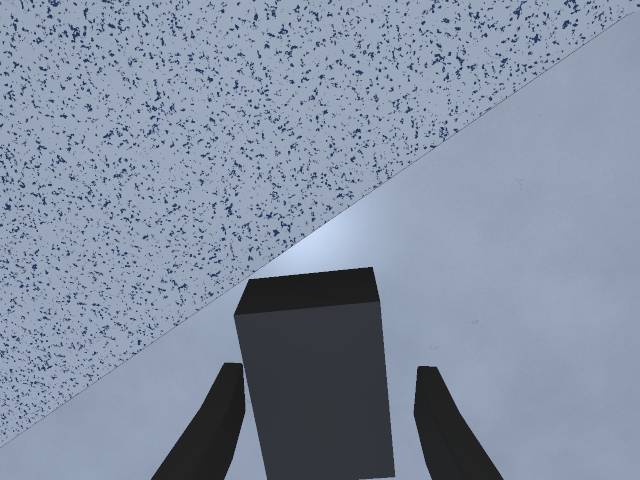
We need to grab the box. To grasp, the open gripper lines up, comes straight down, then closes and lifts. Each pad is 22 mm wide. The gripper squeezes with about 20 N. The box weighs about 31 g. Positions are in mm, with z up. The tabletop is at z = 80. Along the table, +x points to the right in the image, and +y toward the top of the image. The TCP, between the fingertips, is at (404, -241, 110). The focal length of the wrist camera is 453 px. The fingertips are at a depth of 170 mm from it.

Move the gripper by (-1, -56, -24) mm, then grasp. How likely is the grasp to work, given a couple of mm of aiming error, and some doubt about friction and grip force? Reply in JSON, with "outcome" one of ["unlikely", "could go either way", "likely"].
{"outcome": "unlikely"}

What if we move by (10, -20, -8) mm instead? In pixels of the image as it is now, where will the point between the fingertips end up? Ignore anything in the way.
(353, 420)

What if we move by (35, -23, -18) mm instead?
(411, 408)

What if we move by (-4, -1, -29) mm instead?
(320, 349)
